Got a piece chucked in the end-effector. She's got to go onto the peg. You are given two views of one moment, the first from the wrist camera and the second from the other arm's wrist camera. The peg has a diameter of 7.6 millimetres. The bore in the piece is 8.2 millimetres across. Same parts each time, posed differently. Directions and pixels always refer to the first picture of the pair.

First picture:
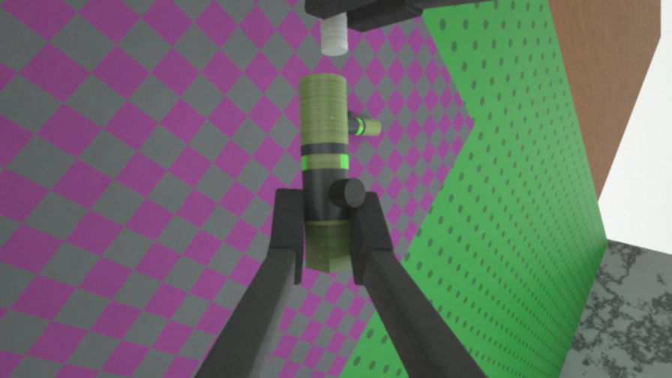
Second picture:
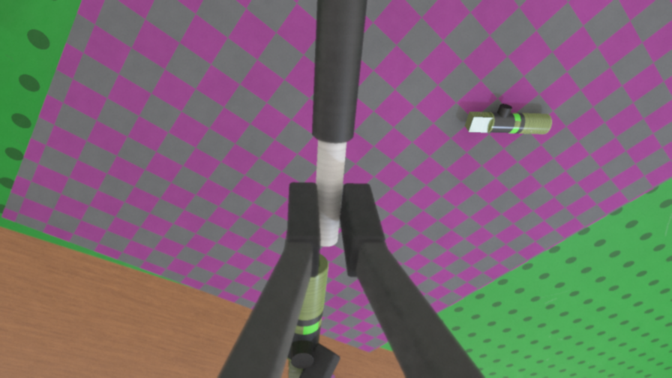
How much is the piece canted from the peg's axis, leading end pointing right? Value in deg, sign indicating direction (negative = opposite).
0

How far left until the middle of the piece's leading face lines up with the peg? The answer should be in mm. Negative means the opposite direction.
-3.8
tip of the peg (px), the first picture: (334, 51)

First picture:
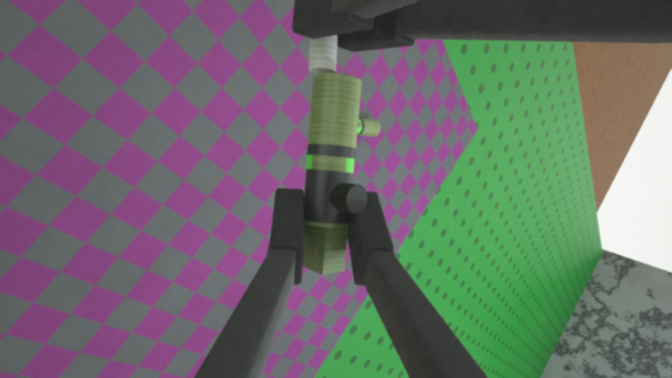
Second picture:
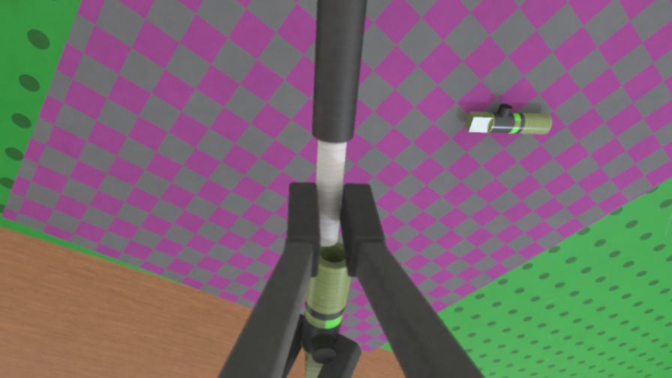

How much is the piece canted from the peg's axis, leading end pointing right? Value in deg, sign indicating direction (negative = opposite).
2

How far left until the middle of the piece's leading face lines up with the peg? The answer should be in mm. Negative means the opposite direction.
4.3
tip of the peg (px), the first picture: (322, 71)

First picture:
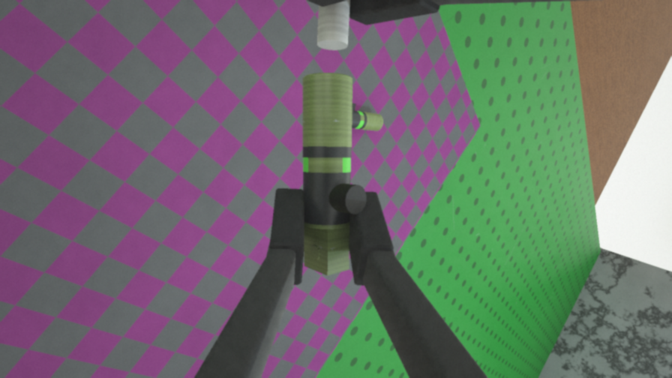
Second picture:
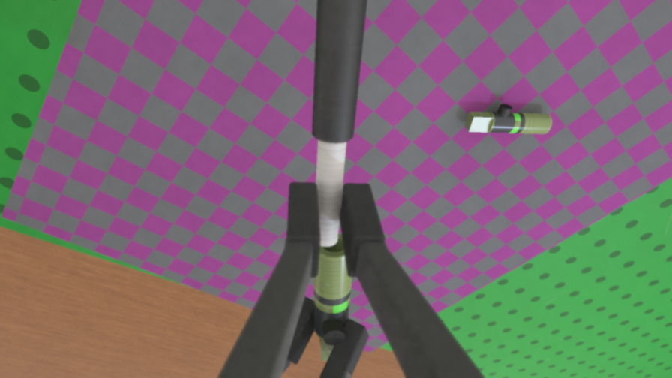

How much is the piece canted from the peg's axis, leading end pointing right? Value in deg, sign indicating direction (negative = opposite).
-2

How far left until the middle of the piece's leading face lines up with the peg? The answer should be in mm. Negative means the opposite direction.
-0.8
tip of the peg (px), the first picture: (332, 45)

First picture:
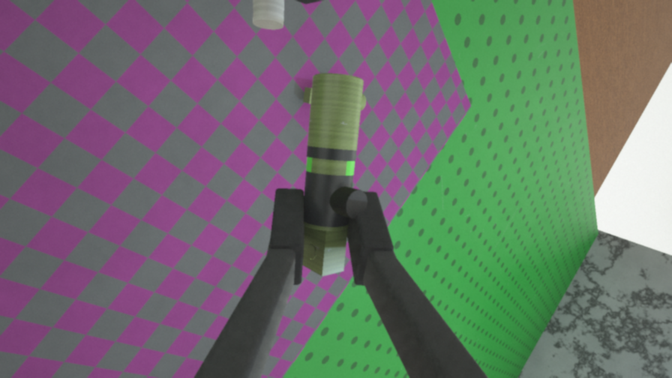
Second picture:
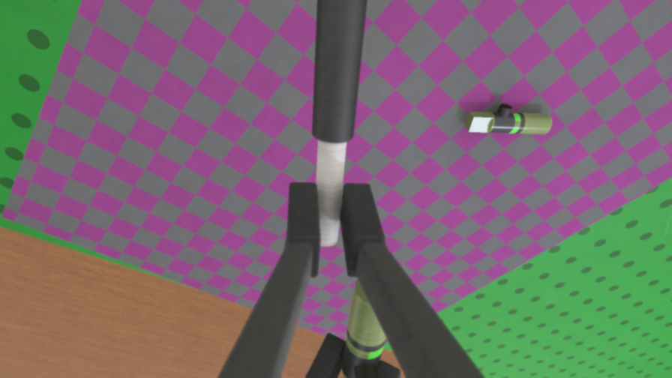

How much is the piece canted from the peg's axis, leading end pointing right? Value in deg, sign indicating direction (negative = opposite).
2

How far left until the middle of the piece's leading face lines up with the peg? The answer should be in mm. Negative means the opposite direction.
18.5
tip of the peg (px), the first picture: (268, 24)

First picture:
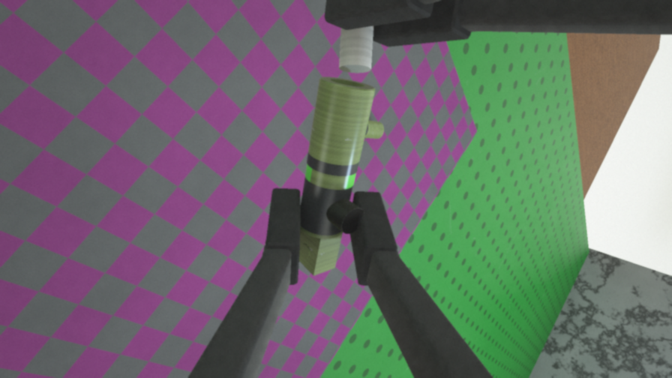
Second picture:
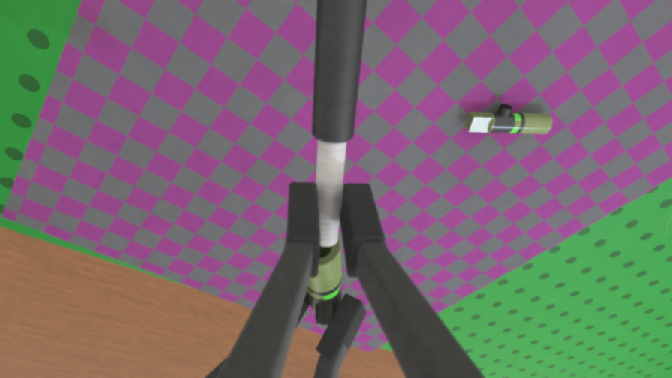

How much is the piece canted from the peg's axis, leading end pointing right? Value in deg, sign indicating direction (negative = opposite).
8

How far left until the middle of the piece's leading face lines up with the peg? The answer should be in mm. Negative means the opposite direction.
-1.6
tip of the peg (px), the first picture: (355, 69)
